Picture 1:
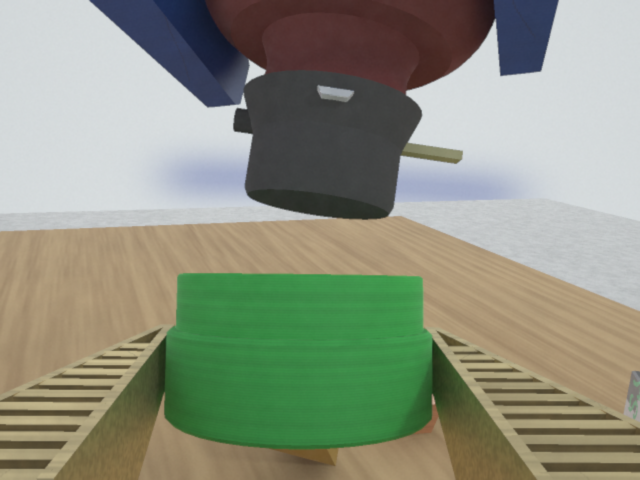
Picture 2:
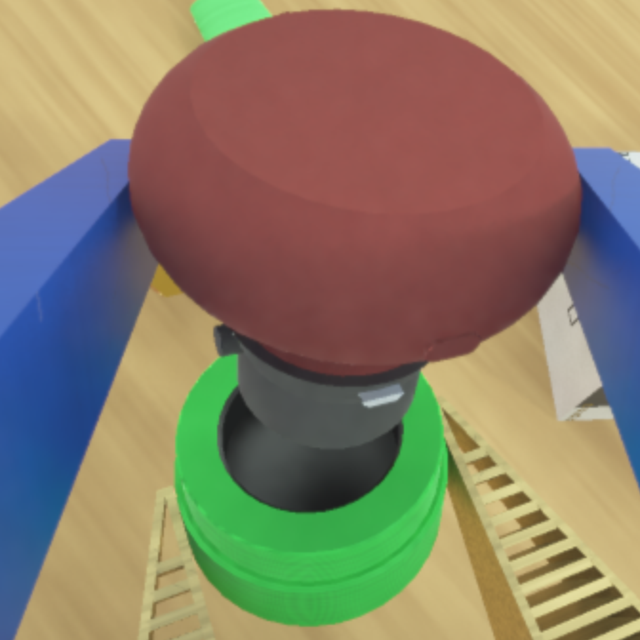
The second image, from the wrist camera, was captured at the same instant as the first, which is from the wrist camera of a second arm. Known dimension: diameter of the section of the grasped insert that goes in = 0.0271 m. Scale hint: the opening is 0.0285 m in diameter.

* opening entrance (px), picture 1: [300, 275]
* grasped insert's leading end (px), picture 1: [317, 205]
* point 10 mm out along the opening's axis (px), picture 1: [301, 219]
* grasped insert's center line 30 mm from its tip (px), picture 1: [340, 47]
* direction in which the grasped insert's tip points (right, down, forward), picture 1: [-0.14, 0.98, -0.11]
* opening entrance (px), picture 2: [310, 427]
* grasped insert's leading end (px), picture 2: [326, 377]
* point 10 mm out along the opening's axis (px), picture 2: [308, 391]
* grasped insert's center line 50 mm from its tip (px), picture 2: [370, 101]
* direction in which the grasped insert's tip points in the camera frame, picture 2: [-0.15, 0.73, 0.67]
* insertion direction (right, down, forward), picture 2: [-0.04, 0.68, 0.73]
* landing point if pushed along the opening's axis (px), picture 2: [327, 422]
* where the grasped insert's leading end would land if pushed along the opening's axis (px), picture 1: [316, 275]

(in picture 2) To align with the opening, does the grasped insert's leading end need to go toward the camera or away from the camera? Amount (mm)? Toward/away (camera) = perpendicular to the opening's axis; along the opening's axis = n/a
toward, 1 mm

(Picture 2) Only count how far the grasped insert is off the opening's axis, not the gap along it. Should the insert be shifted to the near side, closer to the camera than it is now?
Yes

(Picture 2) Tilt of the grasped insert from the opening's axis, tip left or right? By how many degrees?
left, 7°

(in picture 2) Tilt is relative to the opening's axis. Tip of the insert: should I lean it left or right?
Right.

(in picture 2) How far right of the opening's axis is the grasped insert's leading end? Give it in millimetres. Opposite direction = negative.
3

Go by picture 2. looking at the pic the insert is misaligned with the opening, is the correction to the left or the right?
to the left

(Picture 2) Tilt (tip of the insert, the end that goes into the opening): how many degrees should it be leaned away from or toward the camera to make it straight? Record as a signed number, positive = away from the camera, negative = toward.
4°

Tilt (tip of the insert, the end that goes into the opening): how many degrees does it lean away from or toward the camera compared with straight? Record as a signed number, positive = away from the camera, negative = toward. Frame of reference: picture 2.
-4°
